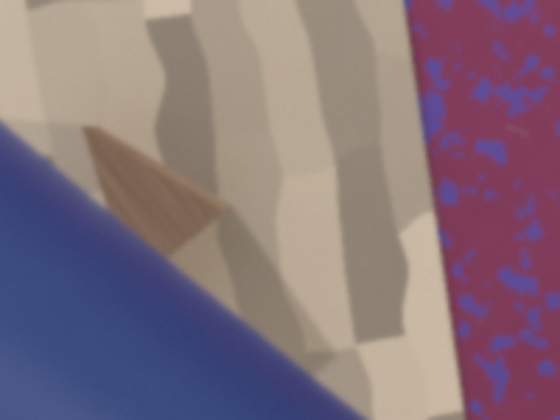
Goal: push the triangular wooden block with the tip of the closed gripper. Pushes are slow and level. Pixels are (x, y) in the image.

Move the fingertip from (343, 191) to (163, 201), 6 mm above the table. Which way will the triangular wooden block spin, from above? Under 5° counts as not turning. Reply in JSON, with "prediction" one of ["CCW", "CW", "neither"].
{"prediction": "CW"}
